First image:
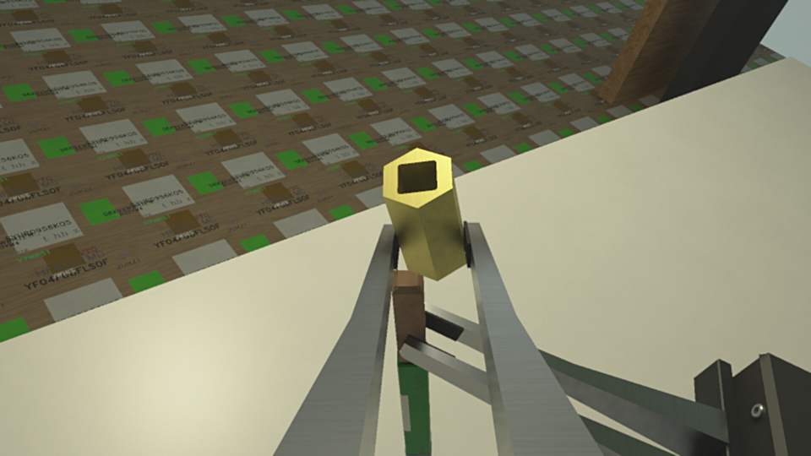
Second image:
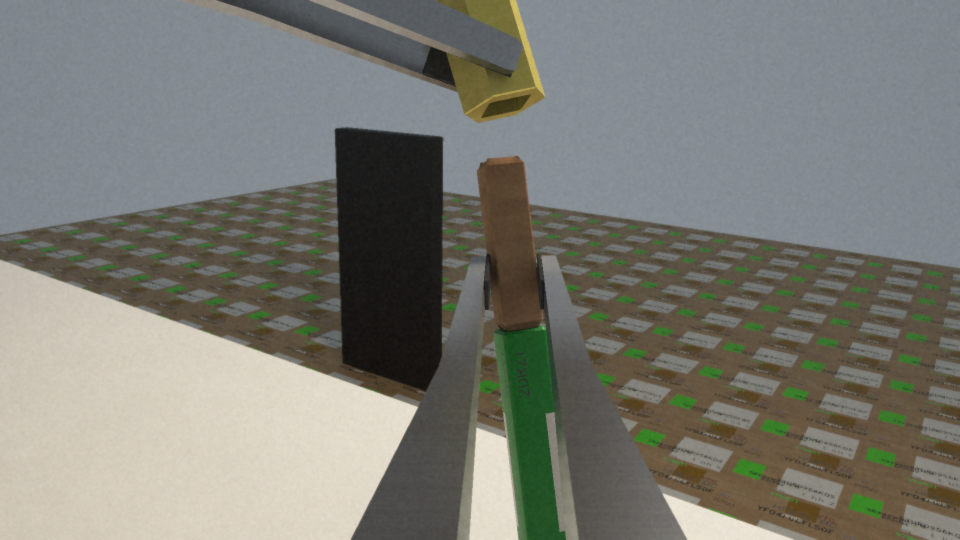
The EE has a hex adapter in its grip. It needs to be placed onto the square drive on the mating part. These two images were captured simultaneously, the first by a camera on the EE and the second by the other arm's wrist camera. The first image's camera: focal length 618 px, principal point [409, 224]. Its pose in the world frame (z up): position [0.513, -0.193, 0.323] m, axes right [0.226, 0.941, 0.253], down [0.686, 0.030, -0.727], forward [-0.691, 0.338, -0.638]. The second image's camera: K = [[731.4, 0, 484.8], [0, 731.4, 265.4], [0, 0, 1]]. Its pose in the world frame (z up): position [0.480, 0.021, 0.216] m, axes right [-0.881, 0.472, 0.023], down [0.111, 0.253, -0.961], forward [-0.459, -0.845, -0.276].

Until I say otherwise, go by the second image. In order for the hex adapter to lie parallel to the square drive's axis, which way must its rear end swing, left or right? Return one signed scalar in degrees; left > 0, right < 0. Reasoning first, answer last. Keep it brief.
Leading end at [505, 106]
20 mm back along its center line: [480, 23]
If it were straight, that would be at [495, 17]
The difference has a component of 14.7 px left
At about 4.44 px/mm, that's 14.7 / 4.44 = 3.3 mm
Its rear end leans asin(3.3 / 20) = 9° that way, so its leading end points right
=> -9
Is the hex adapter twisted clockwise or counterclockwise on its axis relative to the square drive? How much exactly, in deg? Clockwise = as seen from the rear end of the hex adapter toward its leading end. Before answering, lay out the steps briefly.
Across its leading end, its midline runs from [467, 114] to [543, 98]
Matched to the square drive, that would run from [467, 114] to [543, 98]
So it's rolled about 0°
=> 0°
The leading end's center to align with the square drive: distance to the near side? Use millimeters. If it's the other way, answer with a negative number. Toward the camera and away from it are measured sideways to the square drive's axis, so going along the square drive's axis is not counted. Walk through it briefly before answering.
The second image: leading end at [505, 106], square drive at [499, 159]
The first image: leading end at [436, 253], square drive at [407, 278]
Let g be the gap along the axis, d the offset away from the second image's camera, and s the offset to the right in the second image
s ≈ 2.9 mm
In the second image it looks 11.5 mm out along the axis: 0.99 g - 0.13 d = 11.5
In the first image it looks 8.8 mm across the axis (right is positive): -0.94 d + 0.34 s = 8.8
Solving: g = 10.5 mm, d = -8.3 mm
=> -8.3
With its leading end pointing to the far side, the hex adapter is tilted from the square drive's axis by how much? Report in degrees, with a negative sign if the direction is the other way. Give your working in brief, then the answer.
Leading end at [505, 106]
20 mm back along its center line: [480, 23]
If it were straight, that would be at [495, 17]
The difference has a component of 2.7 px to the far side
At about 1.42 px/mm, that's 2.7 / 1.42 = 1.9 mm
Its rear end leans asin(1.9 / 20) = 5° that way, so its leading end points to the near side
=> -5
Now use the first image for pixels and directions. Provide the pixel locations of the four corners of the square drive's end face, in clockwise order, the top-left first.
[395, 268], [420, 268], [420, 288], [394, 288]
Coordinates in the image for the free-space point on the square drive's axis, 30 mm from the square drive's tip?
[402, 205]
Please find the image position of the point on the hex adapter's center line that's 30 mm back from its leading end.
[419, 186]
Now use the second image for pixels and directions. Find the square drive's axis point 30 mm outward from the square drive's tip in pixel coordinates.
[484, 32]
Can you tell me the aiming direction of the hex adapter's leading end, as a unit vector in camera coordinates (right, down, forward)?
[0.28, 0.96, -0.09]
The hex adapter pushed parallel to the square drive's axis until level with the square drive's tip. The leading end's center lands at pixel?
[511, 152]
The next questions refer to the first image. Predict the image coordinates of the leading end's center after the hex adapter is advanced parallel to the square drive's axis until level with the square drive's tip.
[436, 276]
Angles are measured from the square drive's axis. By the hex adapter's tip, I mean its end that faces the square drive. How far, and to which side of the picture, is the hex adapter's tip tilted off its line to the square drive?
8° to the right
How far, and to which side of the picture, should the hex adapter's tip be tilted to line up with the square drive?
8° to the left
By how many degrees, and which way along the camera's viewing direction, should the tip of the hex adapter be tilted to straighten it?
8° toward the camera
